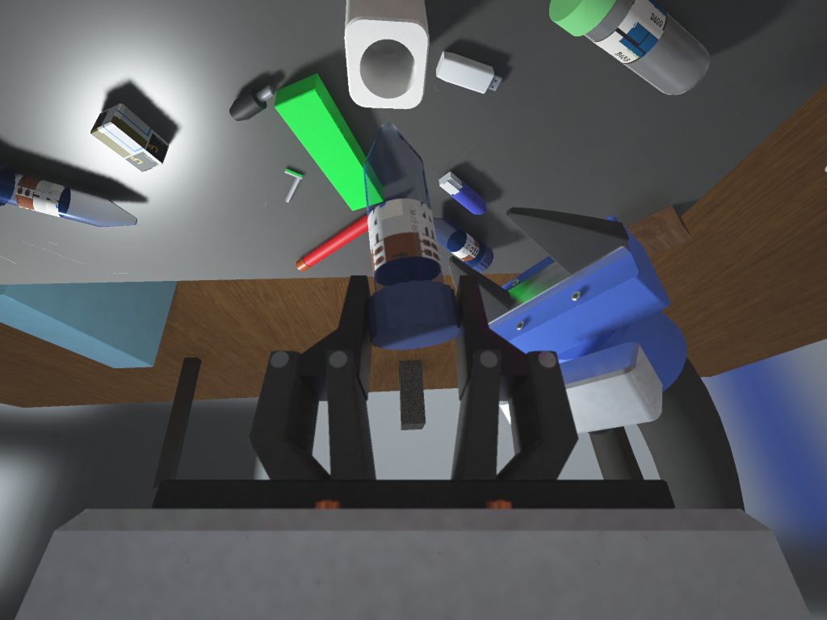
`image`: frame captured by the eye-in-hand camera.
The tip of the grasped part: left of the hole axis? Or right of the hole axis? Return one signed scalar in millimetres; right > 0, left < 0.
-1.0
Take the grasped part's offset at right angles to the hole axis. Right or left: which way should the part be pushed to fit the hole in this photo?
It should be pushed to the right.
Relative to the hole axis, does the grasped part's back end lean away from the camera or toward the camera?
away
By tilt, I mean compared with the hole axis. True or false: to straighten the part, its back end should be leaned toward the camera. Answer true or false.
true
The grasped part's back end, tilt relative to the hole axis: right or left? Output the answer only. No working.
right
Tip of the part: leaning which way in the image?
Left
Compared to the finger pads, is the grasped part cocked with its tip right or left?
left
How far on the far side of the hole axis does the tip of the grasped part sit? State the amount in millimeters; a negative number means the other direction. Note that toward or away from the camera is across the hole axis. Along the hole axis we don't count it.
-4.0
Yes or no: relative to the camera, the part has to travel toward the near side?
No
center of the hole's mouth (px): [388, 71]
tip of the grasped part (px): [388, 128]
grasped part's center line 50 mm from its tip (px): [402, 234]
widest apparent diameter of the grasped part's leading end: 14 px
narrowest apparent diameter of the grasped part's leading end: 12 px
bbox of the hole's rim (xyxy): [359, 39, 416, 98]
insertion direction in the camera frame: [-0.06, -0.90, 0.44]
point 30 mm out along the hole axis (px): [389, 112]
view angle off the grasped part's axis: 42°
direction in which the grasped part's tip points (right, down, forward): [-0.13, -0.93, 0.34]
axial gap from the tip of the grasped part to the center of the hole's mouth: 46.1 mm
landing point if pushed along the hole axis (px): [385, 62]
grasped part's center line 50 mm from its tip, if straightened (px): [391, 226]
